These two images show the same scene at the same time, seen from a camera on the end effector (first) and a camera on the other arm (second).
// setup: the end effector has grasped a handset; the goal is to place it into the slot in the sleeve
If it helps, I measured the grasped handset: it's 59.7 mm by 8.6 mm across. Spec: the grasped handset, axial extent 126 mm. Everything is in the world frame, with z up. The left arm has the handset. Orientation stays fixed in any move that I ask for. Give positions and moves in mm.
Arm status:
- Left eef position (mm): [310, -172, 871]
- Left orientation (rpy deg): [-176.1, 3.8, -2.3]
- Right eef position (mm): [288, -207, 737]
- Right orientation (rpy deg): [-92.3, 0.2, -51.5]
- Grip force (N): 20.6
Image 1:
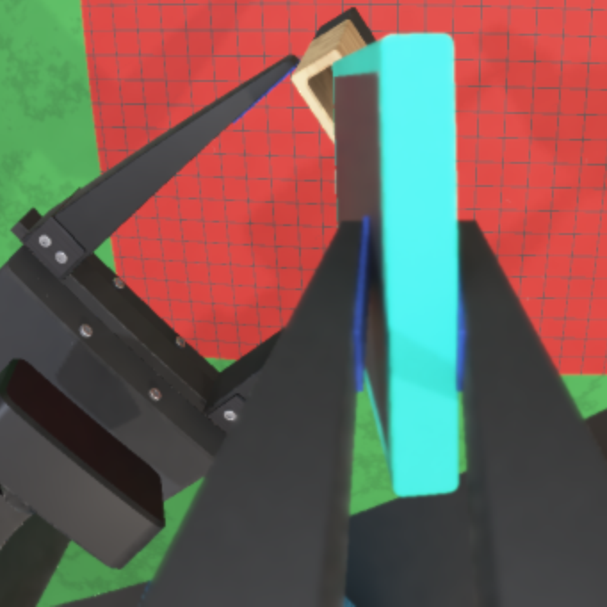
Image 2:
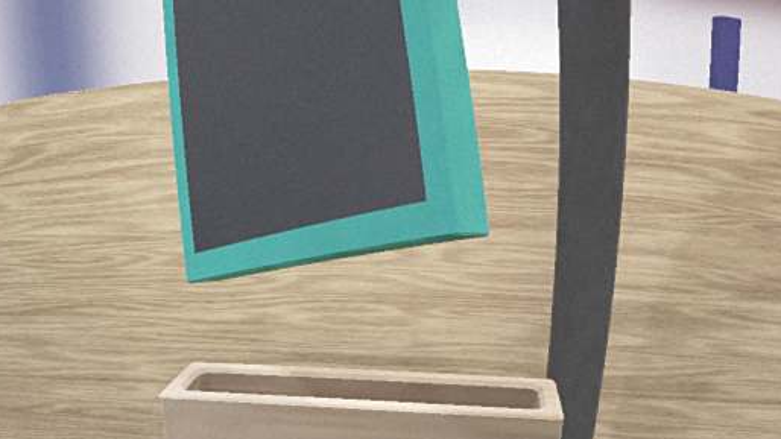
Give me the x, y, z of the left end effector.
[310, -172, 871]
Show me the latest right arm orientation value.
[-92.3, 0.2, -51.5]
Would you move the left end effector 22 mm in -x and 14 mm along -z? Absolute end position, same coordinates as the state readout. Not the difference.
[288, -172, 857]
